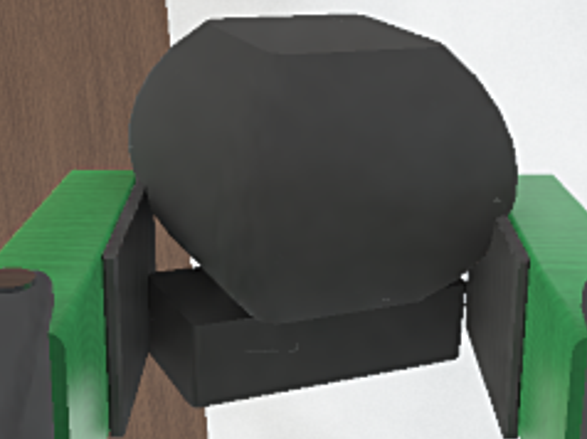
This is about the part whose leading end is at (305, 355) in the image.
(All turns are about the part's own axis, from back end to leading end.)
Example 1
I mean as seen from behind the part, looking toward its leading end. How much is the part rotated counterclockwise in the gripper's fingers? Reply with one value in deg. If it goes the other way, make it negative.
25.5

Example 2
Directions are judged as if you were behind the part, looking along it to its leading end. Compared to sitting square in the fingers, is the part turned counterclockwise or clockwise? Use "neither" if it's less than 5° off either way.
Counterclockwise
